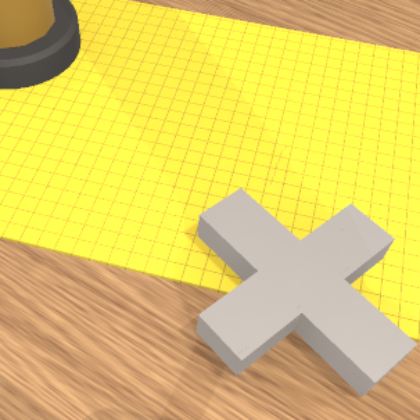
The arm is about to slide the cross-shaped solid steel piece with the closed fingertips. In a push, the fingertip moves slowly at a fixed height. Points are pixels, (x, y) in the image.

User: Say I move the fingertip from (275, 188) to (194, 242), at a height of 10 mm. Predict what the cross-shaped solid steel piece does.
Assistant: It slides, and turns counterclockwise by about 30° (seen from above).
